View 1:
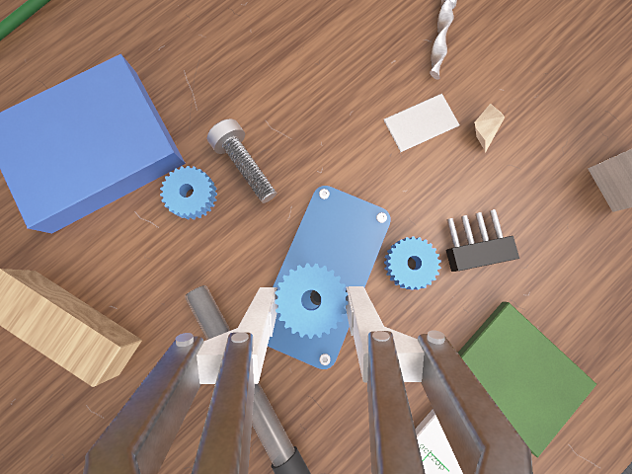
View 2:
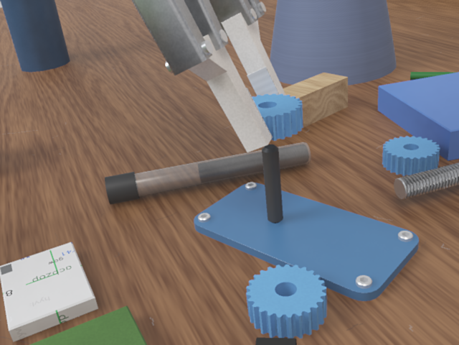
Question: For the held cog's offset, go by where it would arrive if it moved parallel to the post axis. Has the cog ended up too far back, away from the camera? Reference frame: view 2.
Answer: Yes
